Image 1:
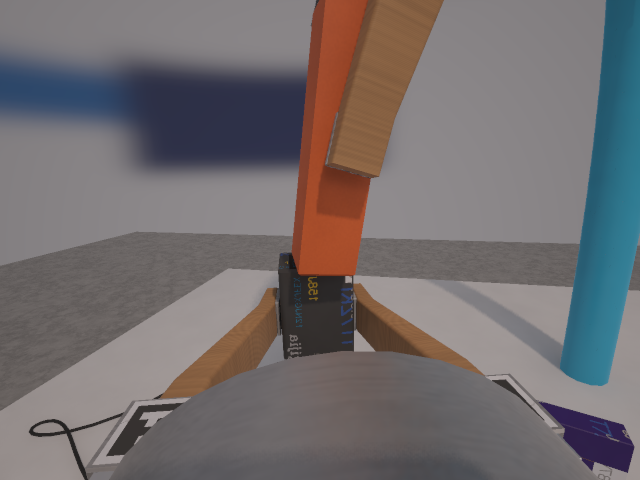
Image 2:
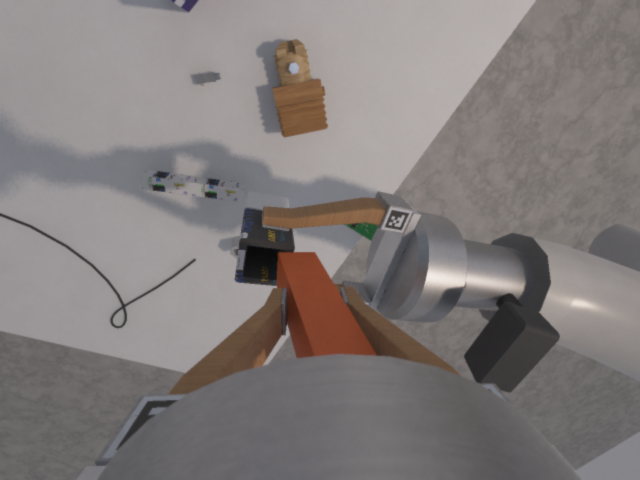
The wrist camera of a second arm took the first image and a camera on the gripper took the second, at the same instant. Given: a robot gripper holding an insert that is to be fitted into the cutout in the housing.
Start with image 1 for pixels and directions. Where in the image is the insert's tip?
[321, 265]
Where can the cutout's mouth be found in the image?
[313, 259]
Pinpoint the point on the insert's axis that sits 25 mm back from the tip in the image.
[328, 201]
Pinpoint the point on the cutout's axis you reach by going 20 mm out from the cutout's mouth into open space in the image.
[311, 214]
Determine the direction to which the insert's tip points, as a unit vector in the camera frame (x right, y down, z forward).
[-0.11, 0.94, 0.31]
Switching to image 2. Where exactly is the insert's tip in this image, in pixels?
[295, 267]
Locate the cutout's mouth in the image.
[264, 263]
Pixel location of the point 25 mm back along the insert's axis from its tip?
[305, 291]
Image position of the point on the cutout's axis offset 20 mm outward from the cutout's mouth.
[264, 286]
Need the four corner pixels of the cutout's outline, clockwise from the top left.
[247, 245], [286, 250], [280, 280], [242, 277]
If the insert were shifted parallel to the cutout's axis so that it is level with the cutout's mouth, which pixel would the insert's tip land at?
[294, 264]
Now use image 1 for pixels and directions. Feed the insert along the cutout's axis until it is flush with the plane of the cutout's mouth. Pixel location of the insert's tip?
[321, 272]
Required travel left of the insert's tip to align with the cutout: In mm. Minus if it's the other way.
3
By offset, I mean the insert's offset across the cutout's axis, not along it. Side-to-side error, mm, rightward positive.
3 mm
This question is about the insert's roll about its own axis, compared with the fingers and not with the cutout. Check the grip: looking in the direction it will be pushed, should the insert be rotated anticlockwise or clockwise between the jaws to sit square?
It should be rotated anticlockwise between the jaws.
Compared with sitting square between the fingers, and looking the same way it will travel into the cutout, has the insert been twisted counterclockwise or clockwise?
clockwise
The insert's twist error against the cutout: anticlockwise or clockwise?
The twist error is anticlockwise.
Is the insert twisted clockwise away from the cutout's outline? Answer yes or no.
No
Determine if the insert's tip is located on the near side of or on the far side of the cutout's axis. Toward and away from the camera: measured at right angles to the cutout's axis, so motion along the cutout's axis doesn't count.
Near side
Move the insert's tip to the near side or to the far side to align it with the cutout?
Far side
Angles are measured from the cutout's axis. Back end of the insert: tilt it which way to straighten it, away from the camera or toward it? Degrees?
Away from the camera, 5.3°
